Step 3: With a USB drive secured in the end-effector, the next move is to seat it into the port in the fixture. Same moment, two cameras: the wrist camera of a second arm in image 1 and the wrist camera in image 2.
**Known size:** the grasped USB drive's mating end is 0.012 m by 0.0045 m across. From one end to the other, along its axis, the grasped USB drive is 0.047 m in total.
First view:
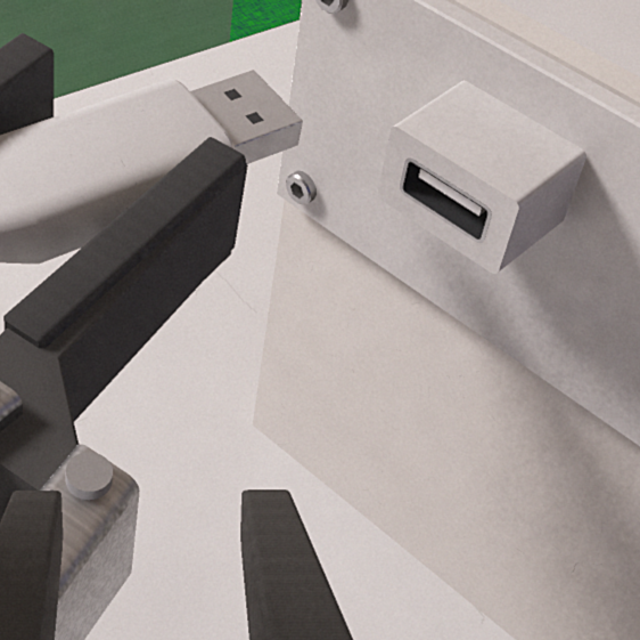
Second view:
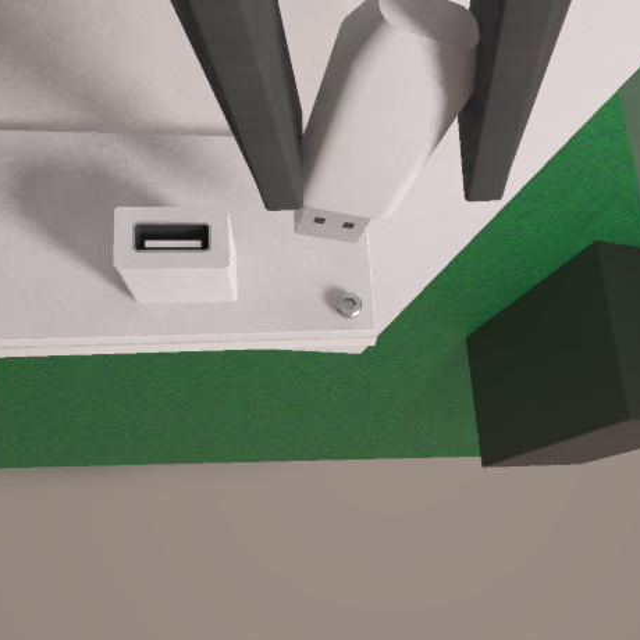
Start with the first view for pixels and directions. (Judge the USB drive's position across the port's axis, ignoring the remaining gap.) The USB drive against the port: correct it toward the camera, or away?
toward the camera
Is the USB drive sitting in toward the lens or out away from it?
out
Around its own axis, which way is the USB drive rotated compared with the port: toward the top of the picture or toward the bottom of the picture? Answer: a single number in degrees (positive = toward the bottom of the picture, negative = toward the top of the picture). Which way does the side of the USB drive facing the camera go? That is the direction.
3
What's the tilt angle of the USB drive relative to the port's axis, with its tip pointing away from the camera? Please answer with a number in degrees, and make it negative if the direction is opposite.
-7
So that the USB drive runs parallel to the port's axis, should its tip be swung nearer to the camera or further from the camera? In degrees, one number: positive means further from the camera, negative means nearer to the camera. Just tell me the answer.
7
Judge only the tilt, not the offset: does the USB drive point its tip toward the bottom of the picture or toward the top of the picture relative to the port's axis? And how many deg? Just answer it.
down, 10°
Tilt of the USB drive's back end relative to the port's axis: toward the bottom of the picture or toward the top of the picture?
up
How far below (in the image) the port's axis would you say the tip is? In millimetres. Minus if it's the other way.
-22.2
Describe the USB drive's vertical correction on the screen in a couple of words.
Move it down
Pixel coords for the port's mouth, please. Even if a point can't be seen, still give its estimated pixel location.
(444, 200)
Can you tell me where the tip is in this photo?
(276, 106)
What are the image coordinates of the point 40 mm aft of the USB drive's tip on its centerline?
(11, 201)
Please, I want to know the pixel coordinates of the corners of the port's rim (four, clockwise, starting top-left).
(408, 159), (489, 210), (480, 241), (401, 190)
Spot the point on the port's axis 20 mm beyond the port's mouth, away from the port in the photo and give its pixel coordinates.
(339, 275)
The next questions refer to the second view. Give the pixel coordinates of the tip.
(325, 228)
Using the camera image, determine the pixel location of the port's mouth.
(172, 237)
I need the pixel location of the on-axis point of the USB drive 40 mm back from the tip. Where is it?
(408, 61)
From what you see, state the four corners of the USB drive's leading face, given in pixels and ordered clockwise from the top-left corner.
(293, 212), (355, 223), (356, 244), (293, 234)
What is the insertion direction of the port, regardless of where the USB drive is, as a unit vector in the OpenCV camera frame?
[-0.15, 0.24, 0.96]
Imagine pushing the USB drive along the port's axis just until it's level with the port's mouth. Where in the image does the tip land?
(325, 232)
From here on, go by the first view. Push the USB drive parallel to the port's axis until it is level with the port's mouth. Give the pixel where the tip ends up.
(283, 102)
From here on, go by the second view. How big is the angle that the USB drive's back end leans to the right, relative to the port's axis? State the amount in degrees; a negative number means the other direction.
12
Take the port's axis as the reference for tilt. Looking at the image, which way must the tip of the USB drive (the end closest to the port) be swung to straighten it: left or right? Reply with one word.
right
